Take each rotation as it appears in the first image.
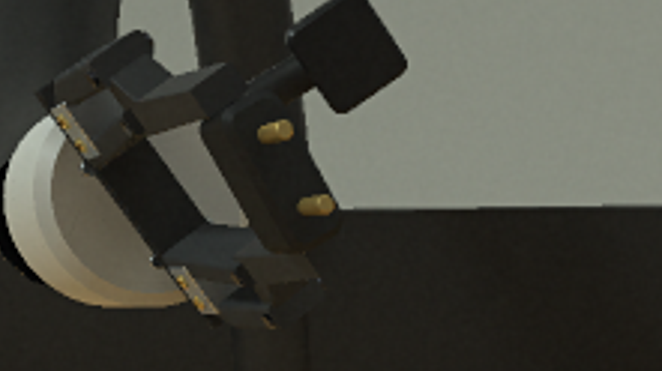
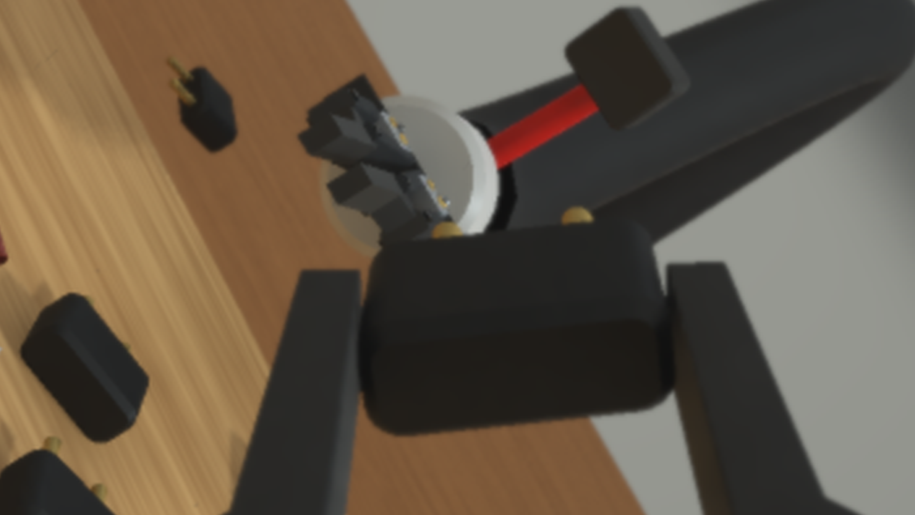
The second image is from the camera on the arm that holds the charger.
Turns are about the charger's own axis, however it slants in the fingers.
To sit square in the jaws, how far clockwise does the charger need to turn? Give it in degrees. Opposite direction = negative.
-6
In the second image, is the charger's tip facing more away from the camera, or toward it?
away
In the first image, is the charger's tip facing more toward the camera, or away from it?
toward
